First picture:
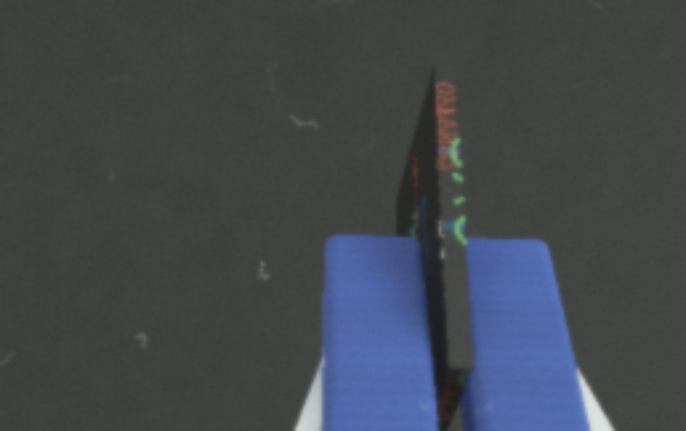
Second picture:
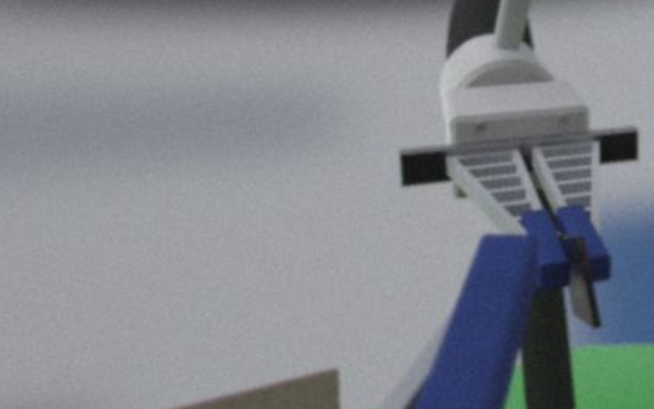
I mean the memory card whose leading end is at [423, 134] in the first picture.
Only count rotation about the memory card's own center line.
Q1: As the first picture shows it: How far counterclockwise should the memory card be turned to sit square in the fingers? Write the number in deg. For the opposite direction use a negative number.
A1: 5.8
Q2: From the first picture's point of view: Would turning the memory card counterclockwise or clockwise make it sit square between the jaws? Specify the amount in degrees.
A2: counterclockwise, 5.8°
